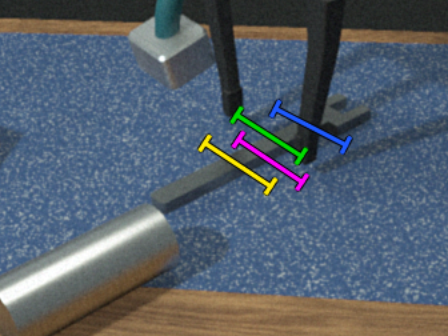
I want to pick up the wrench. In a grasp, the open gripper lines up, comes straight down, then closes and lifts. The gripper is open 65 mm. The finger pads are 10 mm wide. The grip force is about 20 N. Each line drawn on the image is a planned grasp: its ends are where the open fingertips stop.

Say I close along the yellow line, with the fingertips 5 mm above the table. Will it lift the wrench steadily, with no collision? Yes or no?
Yes
